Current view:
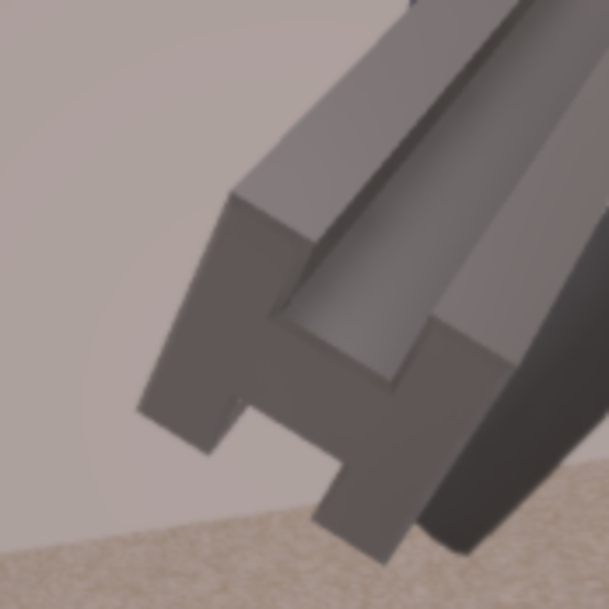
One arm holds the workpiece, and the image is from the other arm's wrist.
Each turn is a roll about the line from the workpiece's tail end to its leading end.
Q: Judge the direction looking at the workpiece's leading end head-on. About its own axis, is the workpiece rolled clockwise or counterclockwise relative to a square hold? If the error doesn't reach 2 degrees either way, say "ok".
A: clockwise
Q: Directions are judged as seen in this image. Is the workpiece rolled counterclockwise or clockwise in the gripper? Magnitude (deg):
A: 14 degrees clockwise
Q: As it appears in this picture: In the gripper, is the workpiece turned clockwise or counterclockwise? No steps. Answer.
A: clockwise
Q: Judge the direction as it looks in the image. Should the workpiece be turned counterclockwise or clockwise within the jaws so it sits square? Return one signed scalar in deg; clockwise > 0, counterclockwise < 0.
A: -14
